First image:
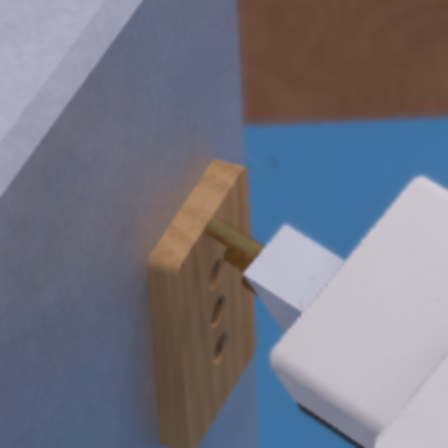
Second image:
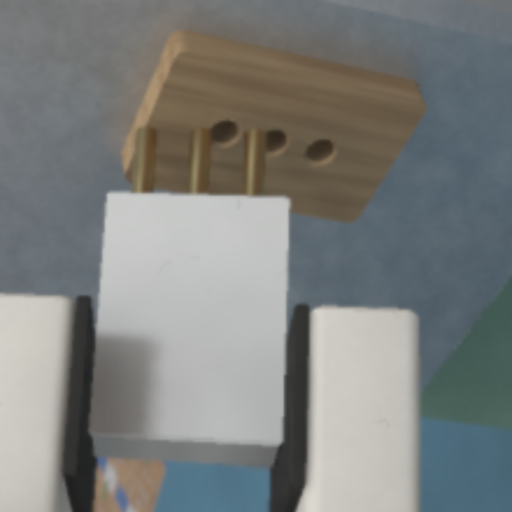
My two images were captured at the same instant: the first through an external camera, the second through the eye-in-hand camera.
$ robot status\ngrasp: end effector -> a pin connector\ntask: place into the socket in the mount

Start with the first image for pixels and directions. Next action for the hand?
Tilt the pin connector's tail end 13 deg toward the top of the picture and 17 deg further from the camera, pivoting on its tip. Twist it 21 deg clockwise, as seen from its tail end. Shift the pin connector 6 mm toward the bottom of the picture and 6 mm further from the camera. Then guide it straight in.
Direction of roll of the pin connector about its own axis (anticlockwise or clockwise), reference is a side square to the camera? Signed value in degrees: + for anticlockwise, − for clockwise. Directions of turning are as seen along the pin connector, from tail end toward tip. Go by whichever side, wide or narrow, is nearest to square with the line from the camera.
-13
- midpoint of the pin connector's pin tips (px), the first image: [231, 252]
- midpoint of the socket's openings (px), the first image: [218, 311]
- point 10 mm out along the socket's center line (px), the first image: [313, 340]
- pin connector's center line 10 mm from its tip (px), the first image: [305, 300]
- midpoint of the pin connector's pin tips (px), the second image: [200, 133]
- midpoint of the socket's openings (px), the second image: [273, 143]
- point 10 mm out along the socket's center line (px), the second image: [293, 213]
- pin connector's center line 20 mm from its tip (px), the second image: [190, 328]
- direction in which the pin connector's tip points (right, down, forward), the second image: [0.08, -0.95, 0.31]
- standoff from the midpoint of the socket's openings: 1 mm
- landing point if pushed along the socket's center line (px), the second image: [198, 123]
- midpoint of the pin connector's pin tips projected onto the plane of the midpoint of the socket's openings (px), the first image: [217, 248]
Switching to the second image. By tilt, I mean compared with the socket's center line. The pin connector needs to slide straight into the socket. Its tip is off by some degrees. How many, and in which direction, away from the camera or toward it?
16 degrees, toward the camera.
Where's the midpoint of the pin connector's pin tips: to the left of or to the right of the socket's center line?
left
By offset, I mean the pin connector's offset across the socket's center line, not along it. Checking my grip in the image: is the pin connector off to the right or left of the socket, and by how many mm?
Left, 6 mm
